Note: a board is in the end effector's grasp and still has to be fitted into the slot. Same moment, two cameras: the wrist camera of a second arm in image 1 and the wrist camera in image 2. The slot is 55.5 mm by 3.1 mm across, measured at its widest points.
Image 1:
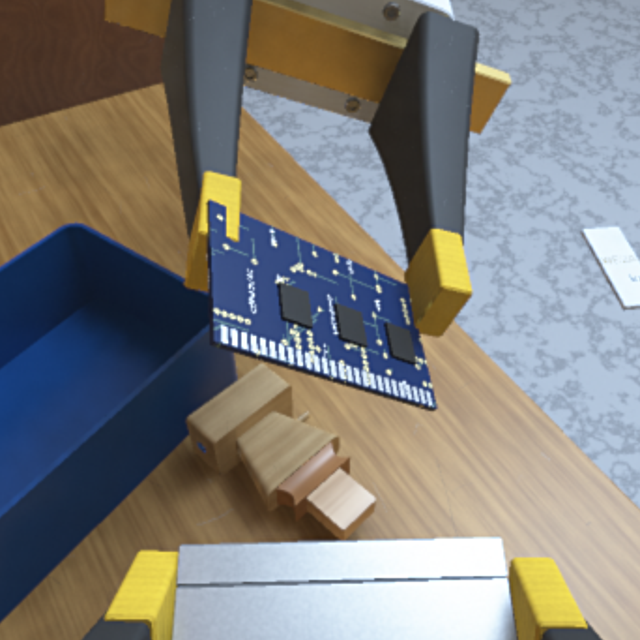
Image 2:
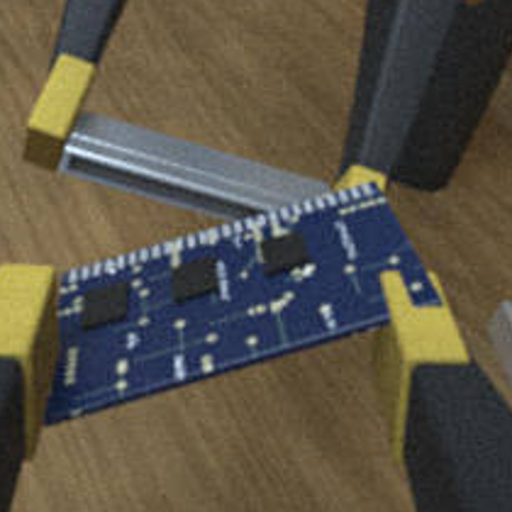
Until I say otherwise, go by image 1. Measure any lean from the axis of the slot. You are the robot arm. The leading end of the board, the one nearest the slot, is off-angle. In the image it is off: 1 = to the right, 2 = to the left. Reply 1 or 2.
1

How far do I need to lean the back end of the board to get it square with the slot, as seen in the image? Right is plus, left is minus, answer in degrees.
5°

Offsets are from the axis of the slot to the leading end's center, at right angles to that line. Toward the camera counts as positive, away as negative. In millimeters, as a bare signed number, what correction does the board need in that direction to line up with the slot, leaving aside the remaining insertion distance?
-8.8

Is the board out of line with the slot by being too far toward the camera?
Yes
